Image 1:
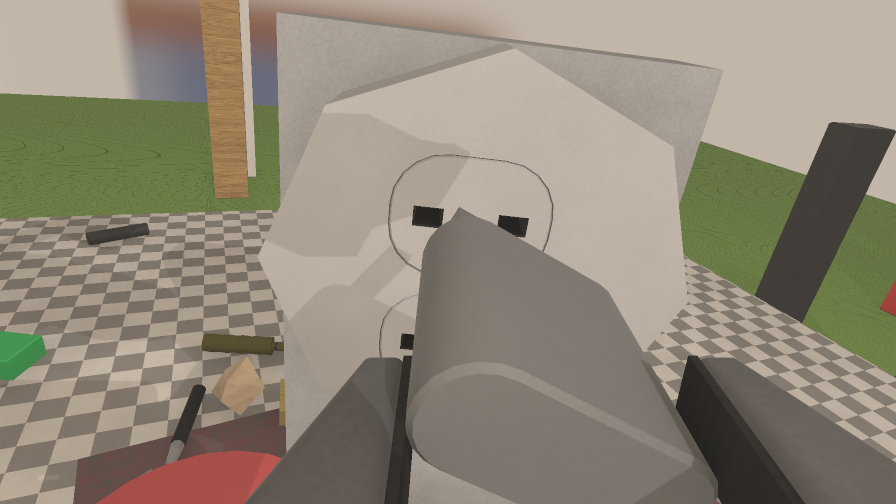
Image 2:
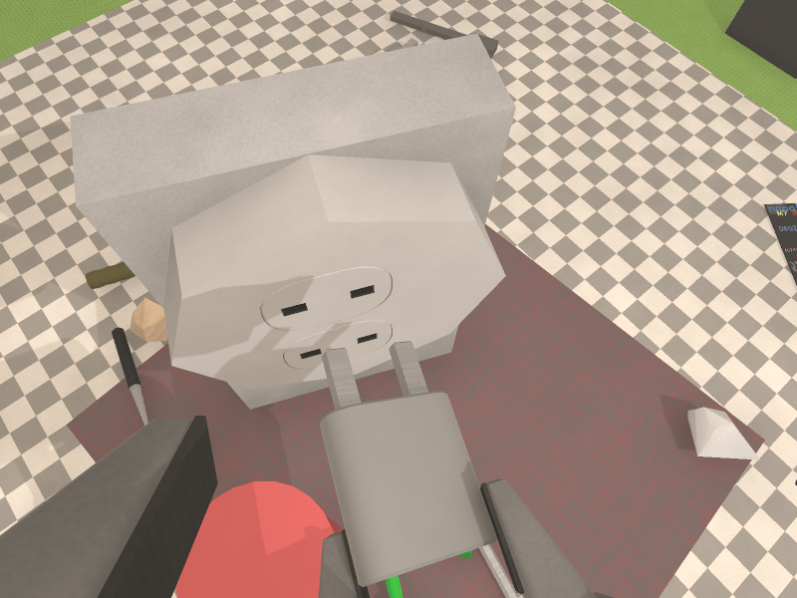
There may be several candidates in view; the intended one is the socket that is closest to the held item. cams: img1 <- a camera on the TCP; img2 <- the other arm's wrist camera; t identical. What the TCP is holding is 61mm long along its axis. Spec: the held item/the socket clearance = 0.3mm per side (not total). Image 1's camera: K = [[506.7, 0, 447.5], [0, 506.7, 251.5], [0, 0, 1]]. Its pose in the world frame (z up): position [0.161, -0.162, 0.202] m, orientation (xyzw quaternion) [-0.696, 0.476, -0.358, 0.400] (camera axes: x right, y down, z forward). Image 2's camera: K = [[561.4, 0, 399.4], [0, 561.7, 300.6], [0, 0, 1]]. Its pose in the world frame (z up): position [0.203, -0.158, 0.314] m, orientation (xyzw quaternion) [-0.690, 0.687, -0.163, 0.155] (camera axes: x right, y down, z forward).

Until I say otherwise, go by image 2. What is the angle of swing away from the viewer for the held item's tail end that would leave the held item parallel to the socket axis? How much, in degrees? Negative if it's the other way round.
0
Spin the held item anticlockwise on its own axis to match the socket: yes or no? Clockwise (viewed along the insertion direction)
Yes
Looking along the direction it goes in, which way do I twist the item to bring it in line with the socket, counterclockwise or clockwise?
Twist it 24° counterclockwise.
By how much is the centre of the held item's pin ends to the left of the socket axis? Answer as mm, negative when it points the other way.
-7.5
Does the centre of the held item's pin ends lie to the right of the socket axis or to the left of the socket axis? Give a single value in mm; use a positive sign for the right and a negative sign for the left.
7.5
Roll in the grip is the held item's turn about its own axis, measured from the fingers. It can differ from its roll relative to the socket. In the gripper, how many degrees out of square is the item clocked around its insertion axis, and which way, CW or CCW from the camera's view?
31° CW
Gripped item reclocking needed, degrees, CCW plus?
+31°
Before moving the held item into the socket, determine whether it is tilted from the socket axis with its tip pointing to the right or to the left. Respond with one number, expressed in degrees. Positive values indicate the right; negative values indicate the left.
0
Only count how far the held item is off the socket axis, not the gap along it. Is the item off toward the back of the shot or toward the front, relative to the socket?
Toward the front
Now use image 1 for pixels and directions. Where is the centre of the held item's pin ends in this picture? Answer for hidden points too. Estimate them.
(509, 244)
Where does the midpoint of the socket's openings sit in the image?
(470, 221)
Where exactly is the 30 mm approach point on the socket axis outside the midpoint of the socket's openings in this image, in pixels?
(476, 276)
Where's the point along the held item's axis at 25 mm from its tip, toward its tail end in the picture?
(524, 303)
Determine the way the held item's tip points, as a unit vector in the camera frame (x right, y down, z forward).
[0.00, -0.43, 0.91]
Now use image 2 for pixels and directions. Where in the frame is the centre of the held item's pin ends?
(367, 347)
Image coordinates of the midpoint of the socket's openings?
(328, 300)
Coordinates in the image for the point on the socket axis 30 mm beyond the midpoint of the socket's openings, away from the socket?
(353, 388)
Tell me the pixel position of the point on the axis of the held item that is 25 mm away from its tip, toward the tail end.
(391, 427)
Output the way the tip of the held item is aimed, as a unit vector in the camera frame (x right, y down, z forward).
[-0.29, -0.86, 0.42]
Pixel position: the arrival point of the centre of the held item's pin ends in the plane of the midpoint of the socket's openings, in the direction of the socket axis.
(350, 289)
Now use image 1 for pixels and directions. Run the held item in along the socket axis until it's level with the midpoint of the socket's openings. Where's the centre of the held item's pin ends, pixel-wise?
(500, 212)
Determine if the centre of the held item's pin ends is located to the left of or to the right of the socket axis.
Right
